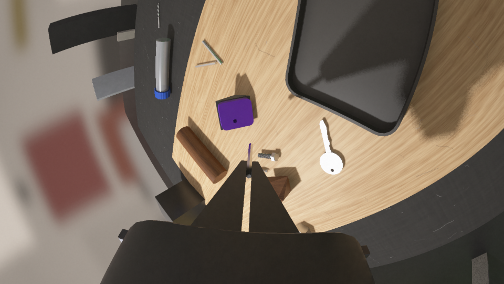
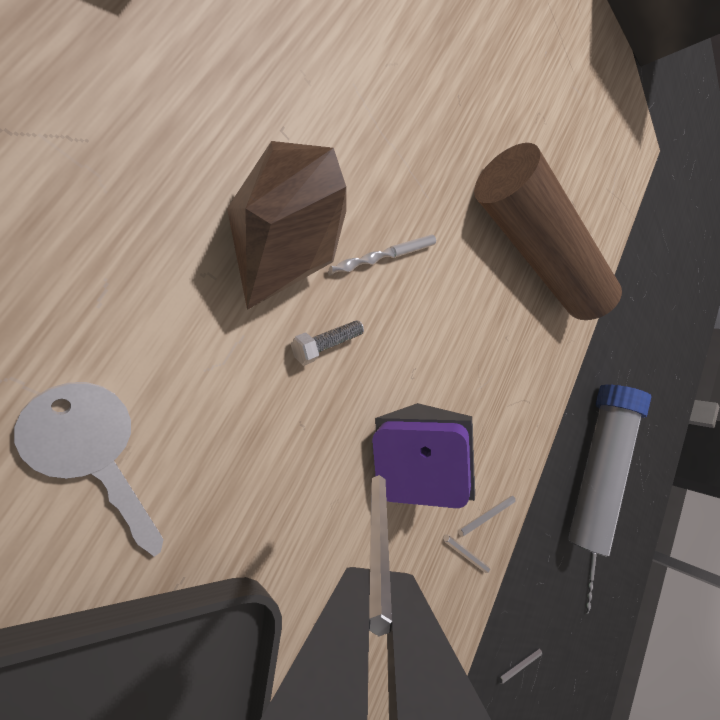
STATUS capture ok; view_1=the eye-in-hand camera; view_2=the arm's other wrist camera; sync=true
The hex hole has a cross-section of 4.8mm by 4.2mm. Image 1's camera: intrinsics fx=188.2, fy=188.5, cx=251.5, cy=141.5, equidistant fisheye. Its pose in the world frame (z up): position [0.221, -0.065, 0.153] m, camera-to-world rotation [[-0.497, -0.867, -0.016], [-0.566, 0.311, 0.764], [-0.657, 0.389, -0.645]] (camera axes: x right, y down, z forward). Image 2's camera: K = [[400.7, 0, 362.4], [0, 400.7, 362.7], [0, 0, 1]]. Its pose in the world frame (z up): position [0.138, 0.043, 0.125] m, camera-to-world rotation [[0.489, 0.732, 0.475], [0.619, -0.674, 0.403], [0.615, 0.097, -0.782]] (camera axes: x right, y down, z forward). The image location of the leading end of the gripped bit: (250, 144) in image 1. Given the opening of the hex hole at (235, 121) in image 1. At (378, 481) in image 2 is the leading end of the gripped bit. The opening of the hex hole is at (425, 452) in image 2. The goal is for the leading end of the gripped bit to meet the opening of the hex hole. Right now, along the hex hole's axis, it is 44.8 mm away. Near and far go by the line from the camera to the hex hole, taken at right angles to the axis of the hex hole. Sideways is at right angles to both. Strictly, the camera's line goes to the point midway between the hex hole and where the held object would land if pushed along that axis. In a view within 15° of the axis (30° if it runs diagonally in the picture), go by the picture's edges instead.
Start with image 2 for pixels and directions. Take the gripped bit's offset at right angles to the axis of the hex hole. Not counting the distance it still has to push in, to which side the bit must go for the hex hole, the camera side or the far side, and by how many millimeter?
To the far side, 7 mm.
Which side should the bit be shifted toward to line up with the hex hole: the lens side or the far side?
the far side
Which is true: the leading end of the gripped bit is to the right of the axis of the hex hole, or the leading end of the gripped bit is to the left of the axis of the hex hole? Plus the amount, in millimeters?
Left, 9 mm
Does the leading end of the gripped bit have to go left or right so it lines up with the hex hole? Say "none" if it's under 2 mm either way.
Right
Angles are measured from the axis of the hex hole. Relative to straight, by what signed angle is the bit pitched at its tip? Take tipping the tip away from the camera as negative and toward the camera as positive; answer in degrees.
-8.8°
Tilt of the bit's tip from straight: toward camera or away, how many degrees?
Away, 8.8°
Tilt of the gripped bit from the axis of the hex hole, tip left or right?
Left
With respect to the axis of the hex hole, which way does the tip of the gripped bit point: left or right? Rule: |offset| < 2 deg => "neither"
Left
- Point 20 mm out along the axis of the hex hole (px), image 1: (238, 126)
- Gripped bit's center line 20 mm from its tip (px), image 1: (250, 155)
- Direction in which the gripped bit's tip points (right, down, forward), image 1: [0.02, -0.43, 0.90]
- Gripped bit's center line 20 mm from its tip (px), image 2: (378, 523)
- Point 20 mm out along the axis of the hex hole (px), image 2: (414, 476)
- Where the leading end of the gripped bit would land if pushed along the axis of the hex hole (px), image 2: (412, 424)
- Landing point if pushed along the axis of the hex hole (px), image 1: (240, 129)
